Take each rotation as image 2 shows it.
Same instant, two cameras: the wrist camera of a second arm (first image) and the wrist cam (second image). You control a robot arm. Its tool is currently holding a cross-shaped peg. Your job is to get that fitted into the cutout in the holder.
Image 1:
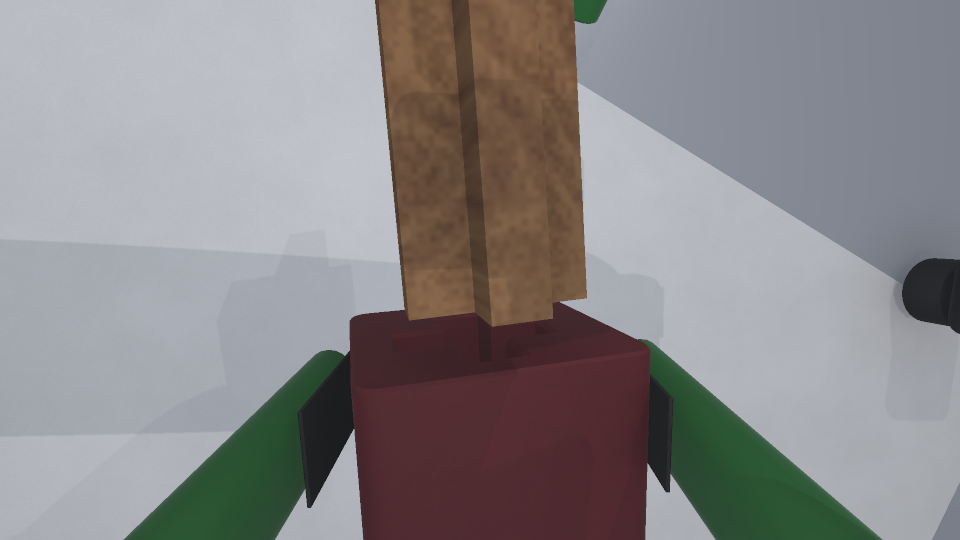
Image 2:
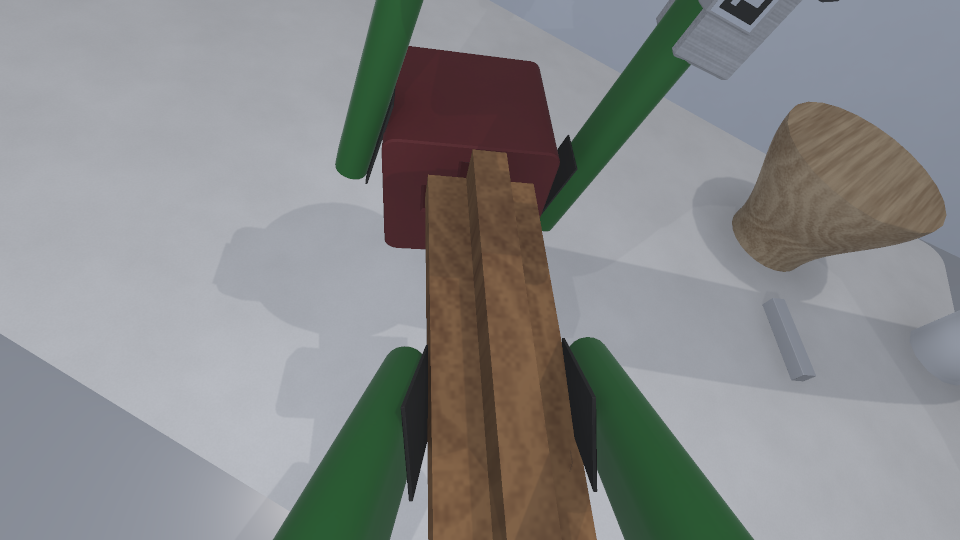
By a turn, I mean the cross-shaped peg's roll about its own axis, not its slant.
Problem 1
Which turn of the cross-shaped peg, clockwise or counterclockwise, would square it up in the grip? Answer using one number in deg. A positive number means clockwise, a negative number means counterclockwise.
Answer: -13
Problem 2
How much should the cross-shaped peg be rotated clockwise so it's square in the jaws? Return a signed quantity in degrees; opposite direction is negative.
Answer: -13
